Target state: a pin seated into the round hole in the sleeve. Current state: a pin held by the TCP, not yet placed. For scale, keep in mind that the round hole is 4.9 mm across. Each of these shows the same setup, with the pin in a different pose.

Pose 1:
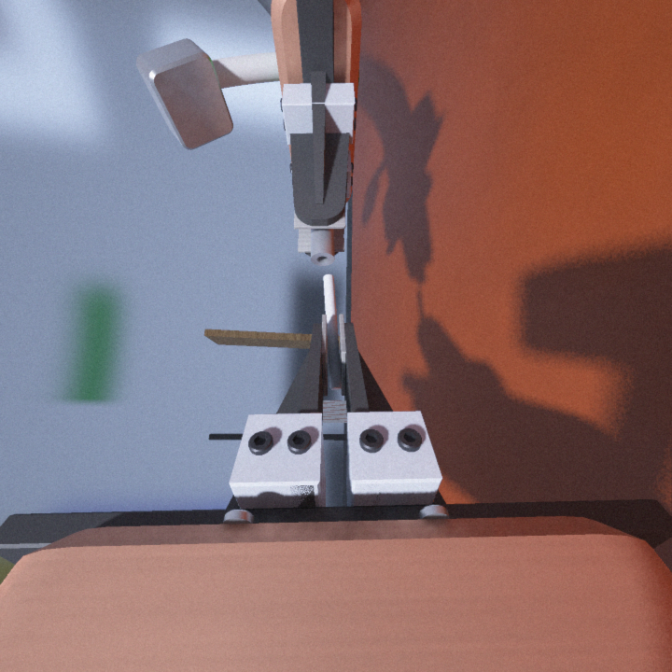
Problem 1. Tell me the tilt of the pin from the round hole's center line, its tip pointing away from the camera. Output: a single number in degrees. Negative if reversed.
1.0
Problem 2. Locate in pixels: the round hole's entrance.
[322, 259]
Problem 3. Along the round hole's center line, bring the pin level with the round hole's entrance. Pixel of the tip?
[328, 272]
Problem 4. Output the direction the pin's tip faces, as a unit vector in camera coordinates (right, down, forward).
[-0.07, -0.95, 0.31]

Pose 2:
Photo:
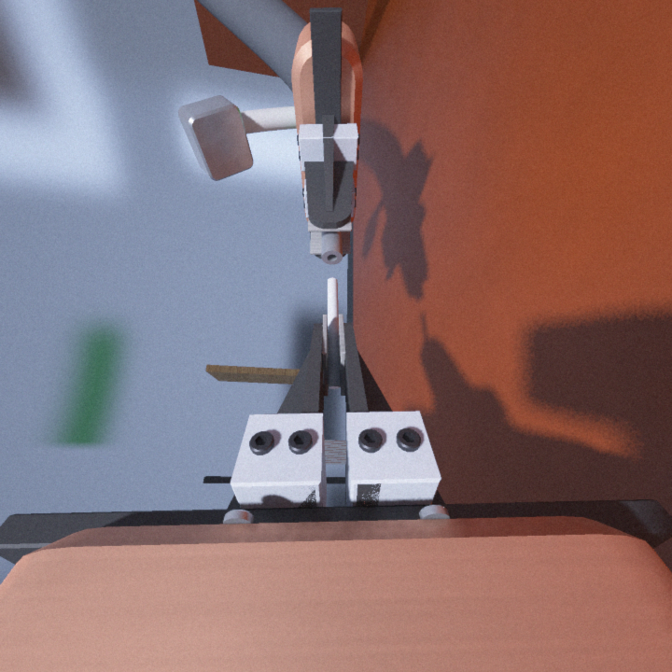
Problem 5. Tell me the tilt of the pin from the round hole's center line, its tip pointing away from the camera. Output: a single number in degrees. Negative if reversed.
0.0
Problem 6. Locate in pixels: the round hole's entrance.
[332, 257]
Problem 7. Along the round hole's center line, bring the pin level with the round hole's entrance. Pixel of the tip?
[332, 257]
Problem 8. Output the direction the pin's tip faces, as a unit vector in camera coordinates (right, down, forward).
[-0.02, -0.91, 0.42]

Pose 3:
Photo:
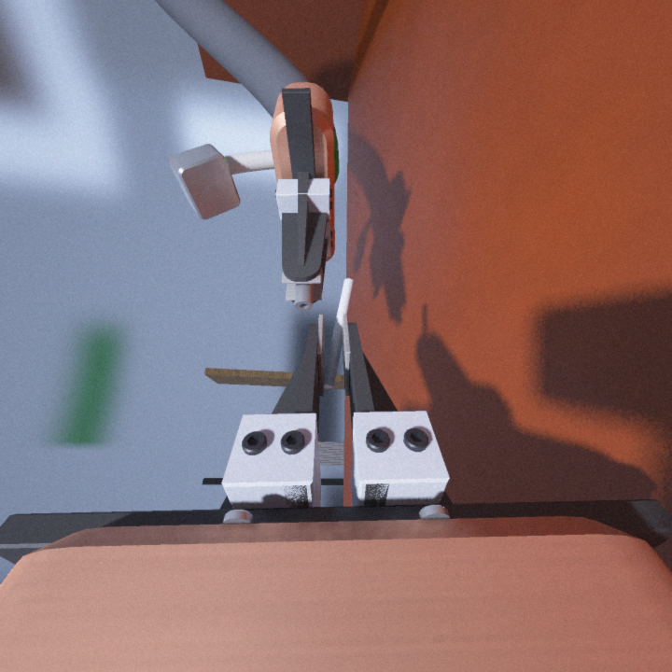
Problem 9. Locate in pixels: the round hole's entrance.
[303, 306]
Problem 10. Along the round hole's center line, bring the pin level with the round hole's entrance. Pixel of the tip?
[349, 278]
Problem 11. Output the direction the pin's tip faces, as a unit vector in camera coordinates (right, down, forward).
[0.18, -0.89, 0.42]

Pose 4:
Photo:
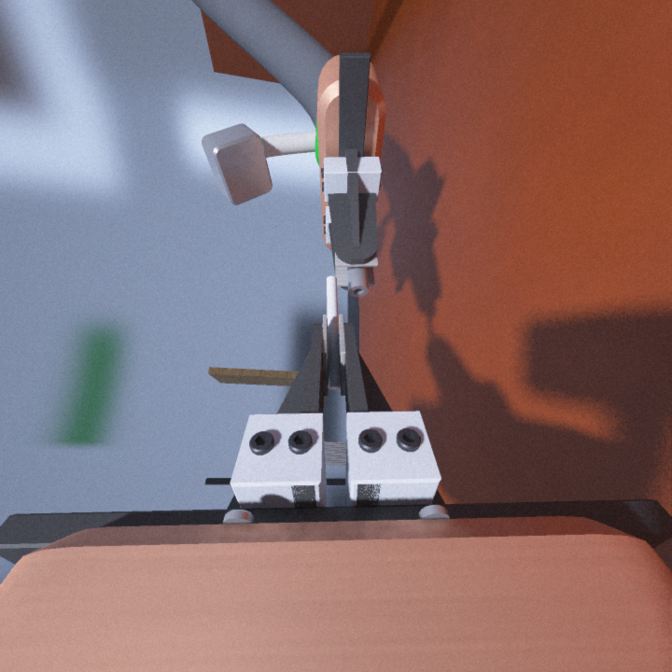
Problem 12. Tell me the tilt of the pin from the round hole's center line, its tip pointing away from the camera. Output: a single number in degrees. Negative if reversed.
-3.2
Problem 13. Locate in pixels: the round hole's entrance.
[358, 291]
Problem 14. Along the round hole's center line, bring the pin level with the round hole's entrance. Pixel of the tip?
[331, 276]
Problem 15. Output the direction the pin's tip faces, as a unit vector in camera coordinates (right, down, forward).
[-0.03, -0.93, 0.37]

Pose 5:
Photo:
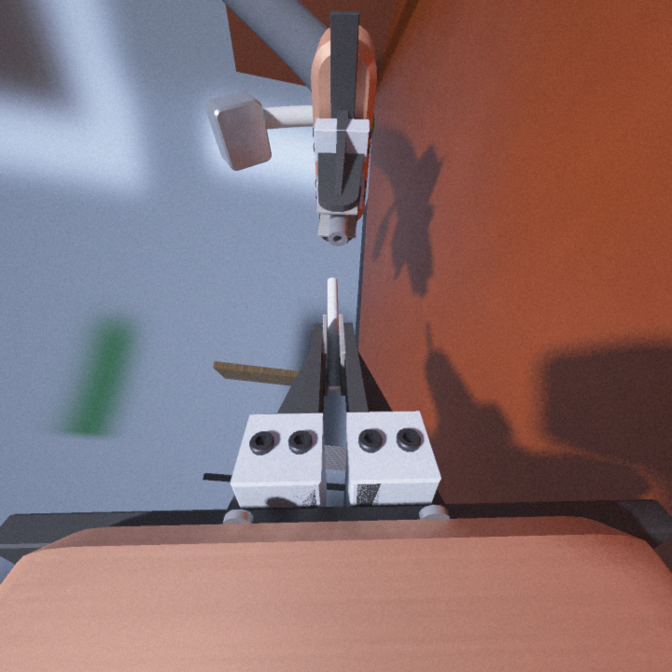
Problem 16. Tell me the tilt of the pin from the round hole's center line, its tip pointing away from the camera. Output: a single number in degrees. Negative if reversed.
-1.2
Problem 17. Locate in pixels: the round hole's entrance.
[337, 239]
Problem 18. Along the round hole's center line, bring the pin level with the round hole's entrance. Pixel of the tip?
[335, 234]
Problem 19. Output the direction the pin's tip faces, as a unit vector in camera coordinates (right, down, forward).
[-0.02, -0.91, 0.42]

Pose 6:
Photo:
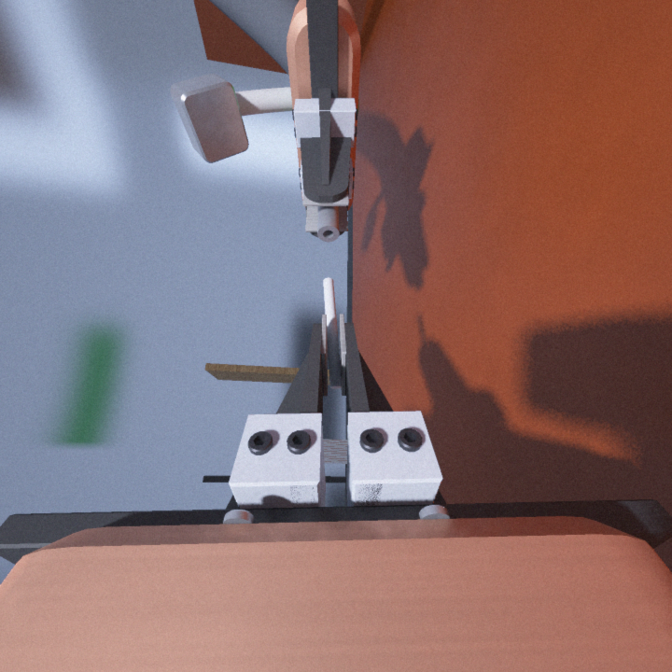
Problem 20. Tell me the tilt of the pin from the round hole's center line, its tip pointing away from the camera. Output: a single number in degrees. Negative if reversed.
-0.2
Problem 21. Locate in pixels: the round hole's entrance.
[328, 234]
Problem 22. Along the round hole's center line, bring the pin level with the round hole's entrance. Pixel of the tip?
[328, 248]
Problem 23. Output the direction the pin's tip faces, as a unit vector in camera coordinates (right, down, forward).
[-0.07, -0.91, 0.42]

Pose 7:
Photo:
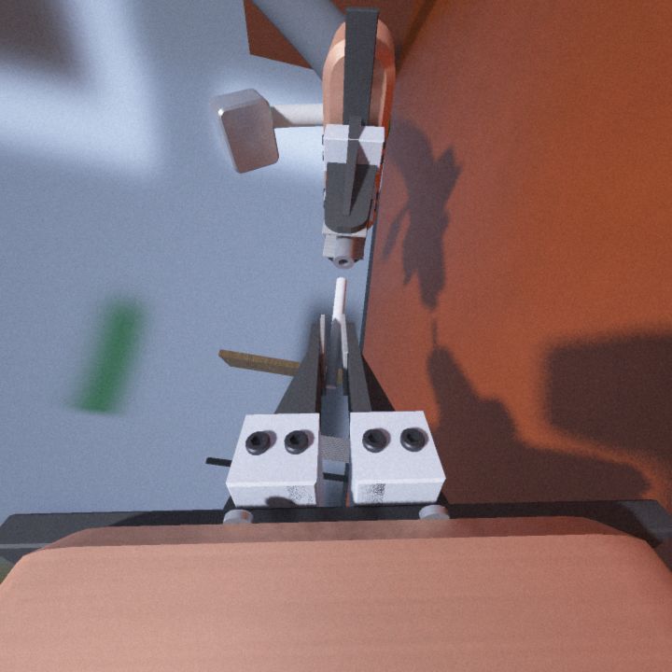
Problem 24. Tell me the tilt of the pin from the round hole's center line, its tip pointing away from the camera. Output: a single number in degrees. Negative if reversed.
-0.2
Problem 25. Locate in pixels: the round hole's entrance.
[343, 262]
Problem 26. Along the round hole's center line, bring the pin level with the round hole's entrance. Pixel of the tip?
[343, 262]
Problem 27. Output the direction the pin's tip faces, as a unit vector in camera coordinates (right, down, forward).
[0.09, -0.91, 0.41]

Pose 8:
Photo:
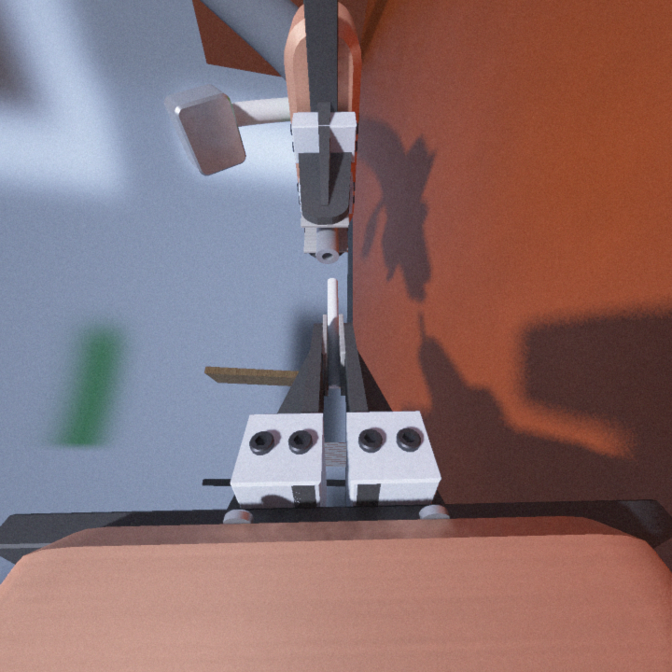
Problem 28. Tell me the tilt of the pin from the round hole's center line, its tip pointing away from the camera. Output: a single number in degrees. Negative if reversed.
0.3
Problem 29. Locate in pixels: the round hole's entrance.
[327, 256]
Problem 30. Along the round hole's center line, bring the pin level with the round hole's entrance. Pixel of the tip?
[332, 271]
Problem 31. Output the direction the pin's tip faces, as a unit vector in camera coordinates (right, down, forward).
[-0.02, -0.90, 0.43]
